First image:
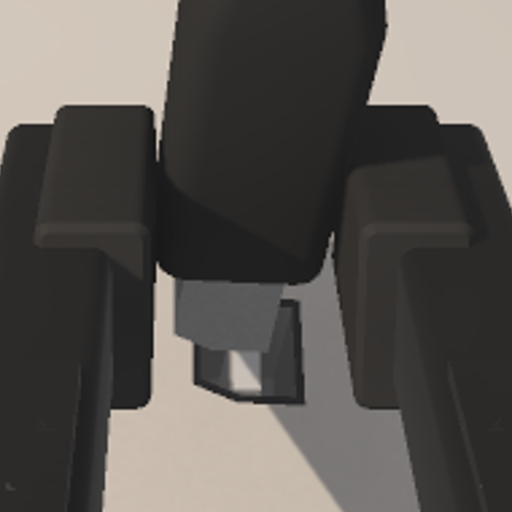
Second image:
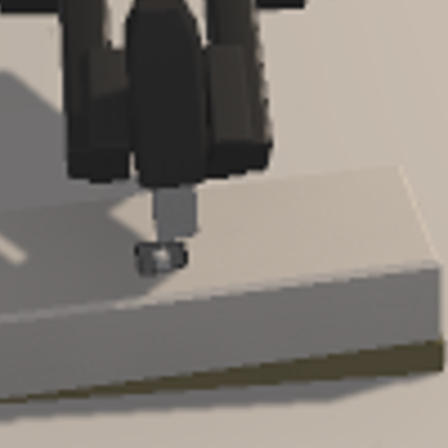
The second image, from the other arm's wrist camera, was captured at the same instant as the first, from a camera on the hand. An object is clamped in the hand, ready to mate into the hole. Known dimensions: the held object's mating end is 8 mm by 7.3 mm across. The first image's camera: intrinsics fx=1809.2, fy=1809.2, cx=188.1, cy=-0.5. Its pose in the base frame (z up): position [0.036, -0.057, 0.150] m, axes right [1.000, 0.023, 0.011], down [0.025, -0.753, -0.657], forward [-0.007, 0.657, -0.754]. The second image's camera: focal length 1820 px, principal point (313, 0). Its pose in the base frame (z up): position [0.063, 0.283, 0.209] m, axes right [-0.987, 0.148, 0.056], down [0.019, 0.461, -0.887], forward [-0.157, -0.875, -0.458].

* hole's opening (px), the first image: (247, 349)
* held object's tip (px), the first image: (219, 307)
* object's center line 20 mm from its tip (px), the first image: (249, 159)
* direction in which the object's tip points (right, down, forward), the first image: [-0.09, 0.65, 0.75]
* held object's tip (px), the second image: (176, 228)
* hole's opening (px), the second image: (161, 256)
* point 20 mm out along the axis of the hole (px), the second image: (154, 161)
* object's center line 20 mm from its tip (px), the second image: (169, 131)
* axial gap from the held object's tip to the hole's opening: 6 mm
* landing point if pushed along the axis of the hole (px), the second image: (178, 255)
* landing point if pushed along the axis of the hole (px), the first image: (212, 345)

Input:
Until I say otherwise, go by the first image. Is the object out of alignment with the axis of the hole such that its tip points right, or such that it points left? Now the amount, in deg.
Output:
0°

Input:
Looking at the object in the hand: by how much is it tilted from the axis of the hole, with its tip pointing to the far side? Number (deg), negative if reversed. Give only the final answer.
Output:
0
